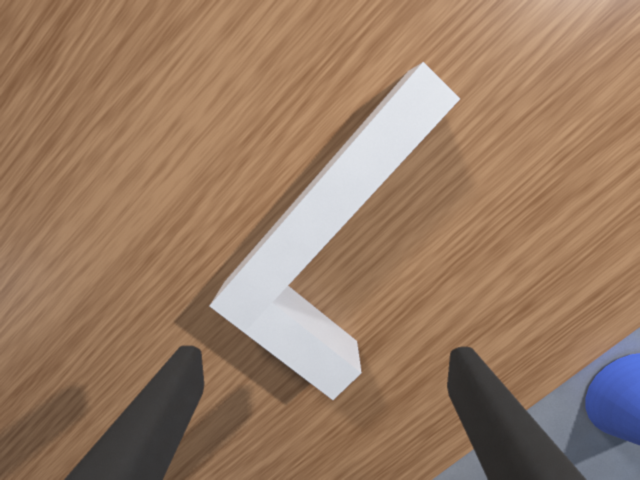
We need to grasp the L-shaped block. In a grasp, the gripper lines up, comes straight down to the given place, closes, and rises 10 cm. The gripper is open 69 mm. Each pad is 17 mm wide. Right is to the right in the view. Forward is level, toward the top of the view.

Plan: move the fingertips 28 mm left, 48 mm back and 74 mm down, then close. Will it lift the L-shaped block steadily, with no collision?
No

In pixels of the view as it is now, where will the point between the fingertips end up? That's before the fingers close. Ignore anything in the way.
(267, 367)

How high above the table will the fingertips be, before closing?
10 mm
